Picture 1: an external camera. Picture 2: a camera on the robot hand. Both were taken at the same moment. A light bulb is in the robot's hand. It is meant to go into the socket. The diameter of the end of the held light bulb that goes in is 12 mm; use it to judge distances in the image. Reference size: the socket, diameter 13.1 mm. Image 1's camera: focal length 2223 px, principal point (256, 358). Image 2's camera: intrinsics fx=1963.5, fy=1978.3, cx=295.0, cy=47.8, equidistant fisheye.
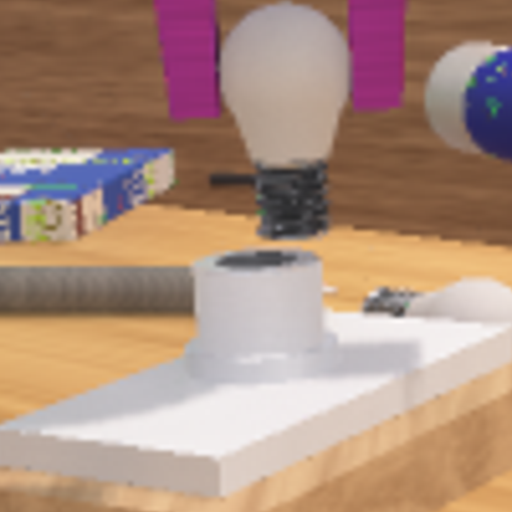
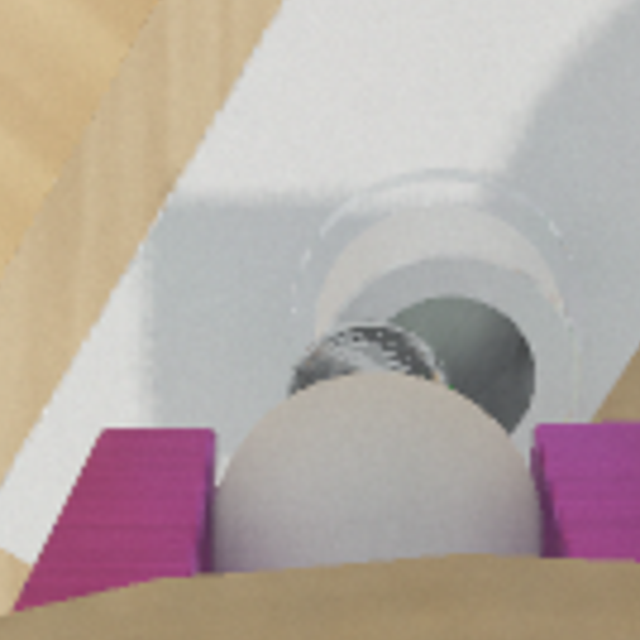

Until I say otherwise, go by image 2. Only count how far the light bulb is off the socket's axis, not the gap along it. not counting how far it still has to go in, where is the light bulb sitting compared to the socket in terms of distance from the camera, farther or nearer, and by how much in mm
nearer, 1 mm
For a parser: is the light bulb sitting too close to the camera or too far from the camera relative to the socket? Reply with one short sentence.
It is too close to the camera.
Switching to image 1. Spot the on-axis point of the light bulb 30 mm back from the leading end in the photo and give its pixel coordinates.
(283, 37)
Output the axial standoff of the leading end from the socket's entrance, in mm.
4 mm
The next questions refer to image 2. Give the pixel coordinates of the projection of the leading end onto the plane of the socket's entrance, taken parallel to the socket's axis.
(368, 377)
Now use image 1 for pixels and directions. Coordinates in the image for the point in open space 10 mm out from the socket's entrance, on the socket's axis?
(253, 195)
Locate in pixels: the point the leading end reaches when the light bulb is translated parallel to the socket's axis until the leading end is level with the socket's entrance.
(295, 258)
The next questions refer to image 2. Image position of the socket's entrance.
(448, 379)
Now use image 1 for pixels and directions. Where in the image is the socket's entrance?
(256, 259)
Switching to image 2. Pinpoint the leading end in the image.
(369, 394)
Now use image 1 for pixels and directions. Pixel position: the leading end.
(294, 234)
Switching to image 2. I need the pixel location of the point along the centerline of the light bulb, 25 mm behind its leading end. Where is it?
(376, 539)
